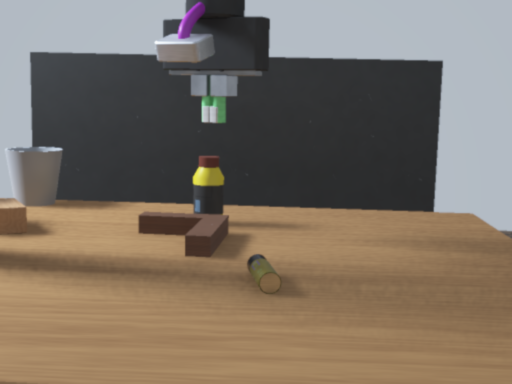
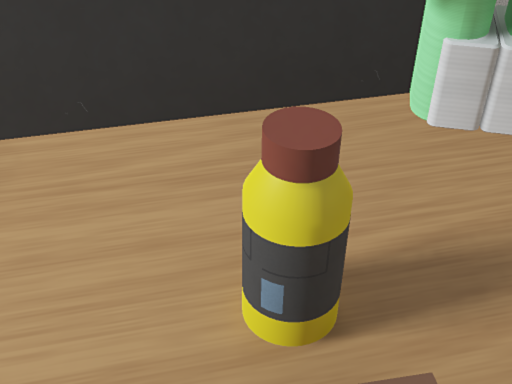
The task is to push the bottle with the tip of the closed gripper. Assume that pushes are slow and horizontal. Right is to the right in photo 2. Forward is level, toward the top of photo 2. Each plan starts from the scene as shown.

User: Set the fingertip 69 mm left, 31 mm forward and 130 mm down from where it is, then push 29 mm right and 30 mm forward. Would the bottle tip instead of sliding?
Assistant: No.

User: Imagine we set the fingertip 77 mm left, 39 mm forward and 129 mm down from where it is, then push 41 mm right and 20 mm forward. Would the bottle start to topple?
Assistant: No.

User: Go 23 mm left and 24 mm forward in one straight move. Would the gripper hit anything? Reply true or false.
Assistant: false

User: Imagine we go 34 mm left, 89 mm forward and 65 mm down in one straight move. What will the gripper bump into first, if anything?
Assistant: The bottle
